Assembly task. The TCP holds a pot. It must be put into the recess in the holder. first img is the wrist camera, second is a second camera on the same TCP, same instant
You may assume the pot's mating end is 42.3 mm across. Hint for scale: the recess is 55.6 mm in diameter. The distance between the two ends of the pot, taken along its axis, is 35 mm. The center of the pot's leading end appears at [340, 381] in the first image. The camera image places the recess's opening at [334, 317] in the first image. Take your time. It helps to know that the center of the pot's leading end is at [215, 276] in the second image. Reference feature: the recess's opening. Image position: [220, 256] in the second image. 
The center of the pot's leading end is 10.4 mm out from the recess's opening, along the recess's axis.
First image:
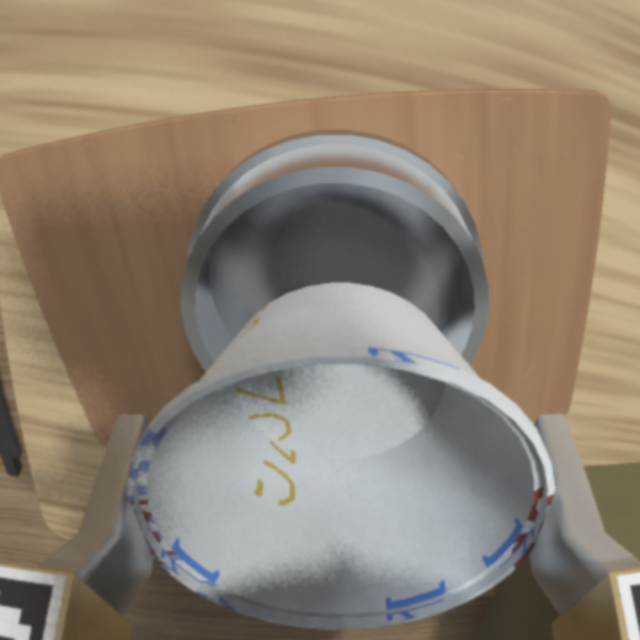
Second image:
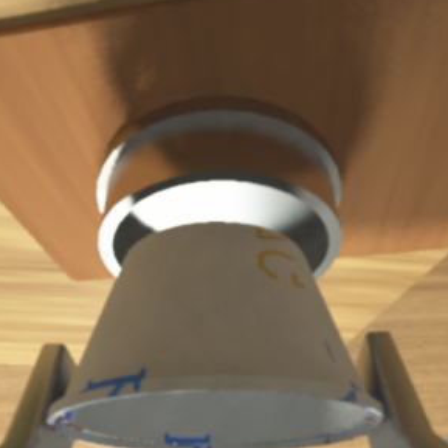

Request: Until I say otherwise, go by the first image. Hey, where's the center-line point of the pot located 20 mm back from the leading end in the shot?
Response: [340, 456]
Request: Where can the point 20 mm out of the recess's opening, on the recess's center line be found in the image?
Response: [334, 381]
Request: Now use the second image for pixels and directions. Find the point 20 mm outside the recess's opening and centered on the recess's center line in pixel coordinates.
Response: [221, 326]
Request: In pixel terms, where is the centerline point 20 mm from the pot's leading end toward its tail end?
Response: [215, 357]
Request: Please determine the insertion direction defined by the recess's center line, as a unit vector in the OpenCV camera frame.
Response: [-0.01, -0.88, 0.47]
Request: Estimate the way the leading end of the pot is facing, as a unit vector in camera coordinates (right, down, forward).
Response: [-0.01, -0.89, 0.46]
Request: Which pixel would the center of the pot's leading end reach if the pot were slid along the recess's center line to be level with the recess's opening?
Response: [214, 239]
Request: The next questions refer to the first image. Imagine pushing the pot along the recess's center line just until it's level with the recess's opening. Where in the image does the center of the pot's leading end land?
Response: [339, 349]
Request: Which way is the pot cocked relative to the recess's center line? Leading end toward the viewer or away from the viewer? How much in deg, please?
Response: 0°
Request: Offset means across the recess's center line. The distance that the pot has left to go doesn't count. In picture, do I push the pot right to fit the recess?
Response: No
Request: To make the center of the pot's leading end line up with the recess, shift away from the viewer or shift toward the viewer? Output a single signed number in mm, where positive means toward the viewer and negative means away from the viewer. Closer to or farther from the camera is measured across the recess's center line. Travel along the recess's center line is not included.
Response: 7.7
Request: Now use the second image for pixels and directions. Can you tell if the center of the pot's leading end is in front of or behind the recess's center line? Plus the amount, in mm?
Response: 7.6 mm in front
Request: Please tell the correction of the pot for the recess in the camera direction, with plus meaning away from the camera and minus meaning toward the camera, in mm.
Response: +7.6 mm
